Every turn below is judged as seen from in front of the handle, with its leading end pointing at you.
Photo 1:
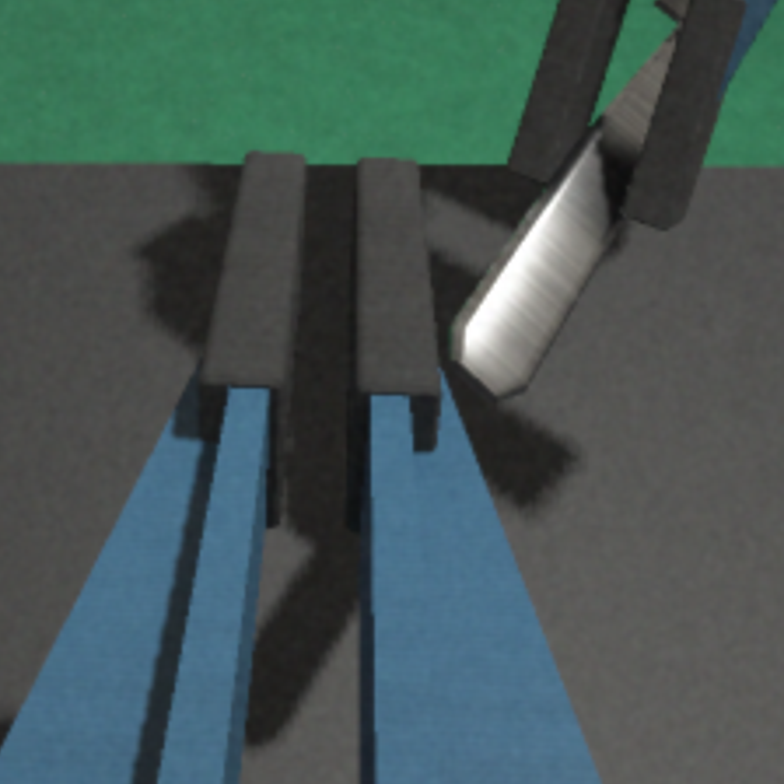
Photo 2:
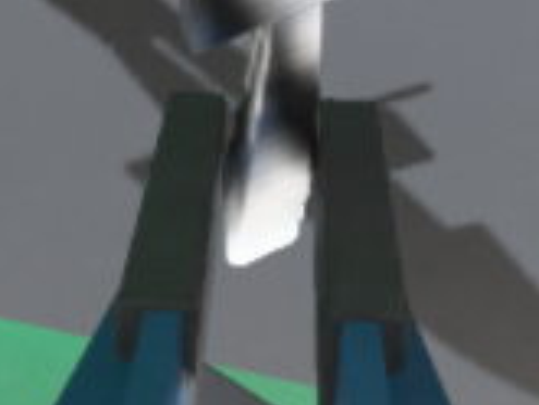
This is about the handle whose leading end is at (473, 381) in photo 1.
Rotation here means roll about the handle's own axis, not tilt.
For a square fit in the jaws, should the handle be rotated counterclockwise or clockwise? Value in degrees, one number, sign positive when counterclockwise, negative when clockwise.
28.6

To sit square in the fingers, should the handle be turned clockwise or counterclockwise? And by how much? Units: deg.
Counterclockwise, 28.6°

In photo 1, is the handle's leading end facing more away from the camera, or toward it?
Toward
